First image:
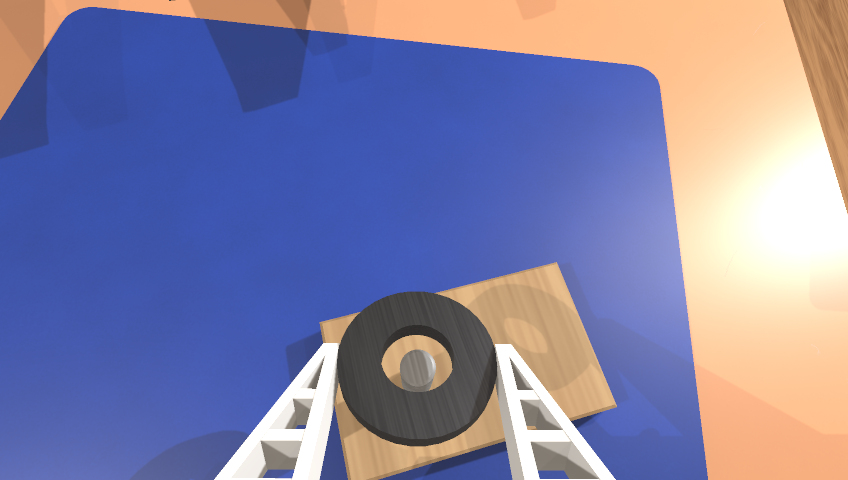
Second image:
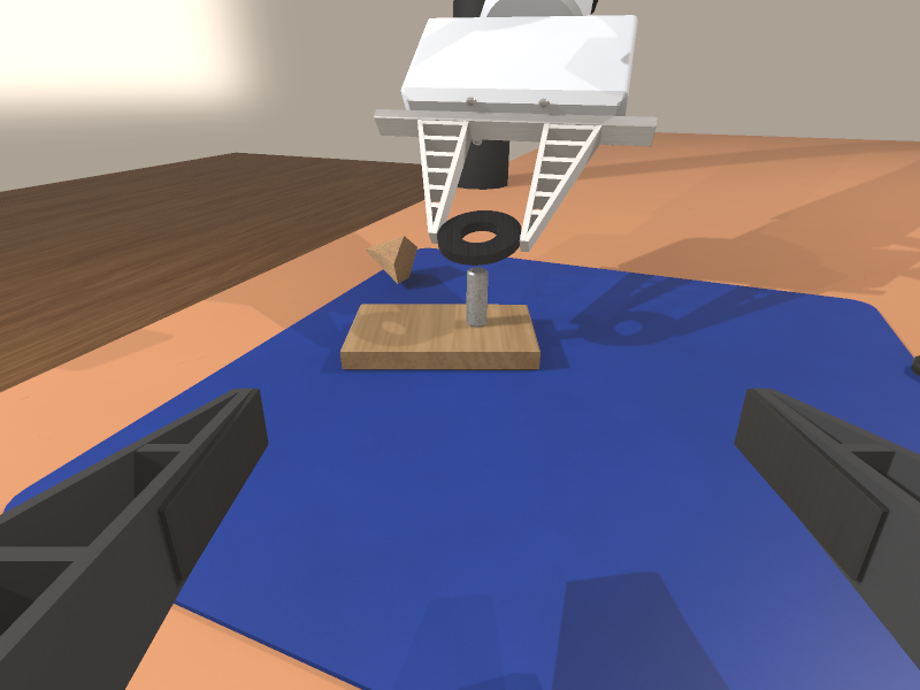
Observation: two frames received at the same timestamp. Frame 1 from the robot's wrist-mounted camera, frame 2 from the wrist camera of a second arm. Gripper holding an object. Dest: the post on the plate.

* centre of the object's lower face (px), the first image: (416, 366)
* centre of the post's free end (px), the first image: (417, 367)
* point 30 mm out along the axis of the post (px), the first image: (419, 342)
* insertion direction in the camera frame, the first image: [-0.02, 0.41, 0.91]
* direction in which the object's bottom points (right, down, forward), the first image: [-0.05, 0.66, 0.75]
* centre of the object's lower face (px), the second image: (479, 241)
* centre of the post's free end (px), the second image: (477, 270)
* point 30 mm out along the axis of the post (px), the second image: (478, 200)
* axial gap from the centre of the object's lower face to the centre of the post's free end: 12.3 mm
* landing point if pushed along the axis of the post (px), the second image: (479, 268)
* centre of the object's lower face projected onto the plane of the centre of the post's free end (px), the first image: (416, 374)

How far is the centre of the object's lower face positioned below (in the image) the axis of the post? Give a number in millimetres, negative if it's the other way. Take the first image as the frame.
1.8

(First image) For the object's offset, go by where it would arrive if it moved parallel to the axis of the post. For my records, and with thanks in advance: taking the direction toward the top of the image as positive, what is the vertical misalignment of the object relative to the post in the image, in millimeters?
-1.8 mm

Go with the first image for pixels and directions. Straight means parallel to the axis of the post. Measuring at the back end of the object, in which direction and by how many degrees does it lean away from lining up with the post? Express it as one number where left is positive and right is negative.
-1.6°

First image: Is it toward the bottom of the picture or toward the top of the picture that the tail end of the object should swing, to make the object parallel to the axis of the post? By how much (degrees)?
down, 17.2°

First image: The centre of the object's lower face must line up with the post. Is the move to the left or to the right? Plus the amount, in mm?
right, 0.4 mm

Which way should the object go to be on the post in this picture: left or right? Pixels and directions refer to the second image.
left

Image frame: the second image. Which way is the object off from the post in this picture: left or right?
right
